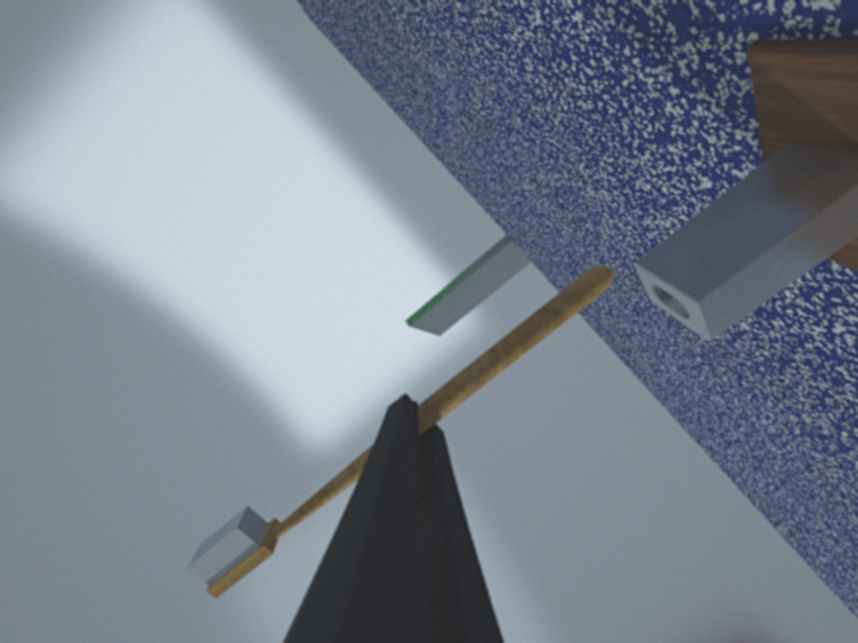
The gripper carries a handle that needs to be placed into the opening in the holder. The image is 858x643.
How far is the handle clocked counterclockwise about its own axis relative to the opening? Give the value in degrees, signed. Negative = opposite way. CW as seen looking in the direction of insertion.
23

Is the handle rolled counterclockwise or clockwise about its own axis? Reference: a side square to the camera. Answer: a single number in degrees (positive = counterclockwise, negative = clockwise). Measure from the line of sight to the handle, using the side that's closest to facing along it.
-25

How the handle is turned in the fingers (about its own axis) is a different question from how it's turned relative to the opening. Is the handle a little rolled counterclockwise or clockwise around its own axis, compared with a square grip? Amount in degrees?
0 degrees

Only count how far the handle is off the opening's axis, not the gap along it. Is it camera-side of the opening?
No.

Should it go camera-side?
Yes.

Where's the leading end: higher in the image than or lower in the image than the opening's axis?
Higher

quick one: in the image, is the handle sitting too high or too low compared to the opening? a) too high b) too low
a
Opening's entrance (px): (670, 301)
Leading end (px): (608, 270)
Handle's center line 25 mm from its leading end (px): (533, 330)
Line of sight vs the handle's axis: 75 degrees
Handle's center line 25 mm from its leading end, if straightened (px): (532, 329)
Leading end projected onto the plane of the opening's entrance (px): (616, 264)
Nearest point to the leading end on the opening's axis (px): (661, 308)
